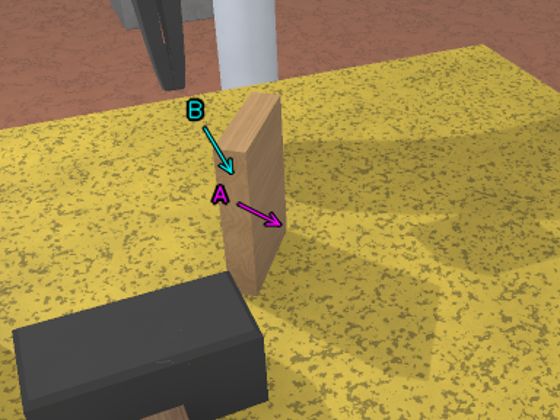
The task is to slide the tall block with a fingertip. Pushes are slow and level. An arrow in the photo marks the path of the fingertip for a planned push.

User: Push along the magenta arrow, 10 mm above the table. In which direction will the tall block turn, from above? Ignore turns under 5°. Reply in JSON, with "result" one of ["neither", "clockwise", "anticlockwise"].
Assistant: {"result": "clockwise"}
